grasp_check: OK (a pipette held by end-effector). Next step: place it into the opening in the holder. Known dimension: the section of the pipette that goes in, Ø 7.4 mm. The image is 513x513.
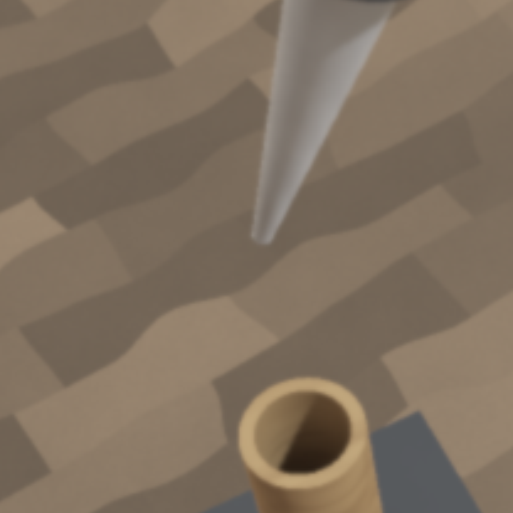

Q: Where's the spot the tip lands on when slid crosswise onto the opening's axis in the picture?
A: (258, 246)
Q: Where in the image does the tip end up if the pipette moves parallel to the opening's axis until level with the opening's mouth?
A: (305, 423)
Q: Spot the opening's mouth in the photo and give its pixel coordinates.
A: (302, 432)
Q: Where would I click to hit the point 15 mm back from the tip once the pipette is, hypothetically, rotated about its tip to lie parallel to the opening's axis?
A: (230, 102)
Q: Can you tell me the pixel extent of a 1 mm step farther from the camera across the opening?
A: 9.9
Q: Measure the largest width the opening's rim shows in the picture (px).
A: 99
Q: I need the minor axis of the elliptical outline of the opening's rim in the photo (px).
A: 83
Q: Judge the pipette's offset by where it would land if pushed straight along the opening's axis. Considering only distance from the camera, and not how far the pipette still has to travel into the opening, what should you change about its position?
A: Move it closer to the camera
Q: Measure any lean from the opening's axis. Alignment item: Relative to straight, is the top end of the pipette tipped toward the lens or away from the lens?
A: The top end is tipped 5.6° toward the lens.
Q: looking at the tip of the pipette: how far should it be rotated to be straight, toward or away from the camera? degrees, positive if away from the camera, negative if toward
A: -5.6°
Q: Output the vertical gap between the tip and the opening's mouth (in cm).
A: 2.7
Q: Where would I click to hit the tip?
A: (261, 236)
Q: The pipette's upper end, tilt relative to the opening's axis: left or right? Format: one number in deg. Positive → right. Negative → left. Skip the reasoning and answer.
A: 17.3
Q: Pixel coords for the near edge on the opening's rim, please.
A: (312, 473)
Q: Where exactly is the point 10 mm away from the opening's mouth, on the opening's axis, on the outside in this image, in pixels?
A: (288, 371)
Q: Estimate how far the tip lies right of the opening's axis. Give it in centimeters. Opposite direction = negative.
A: 0.0
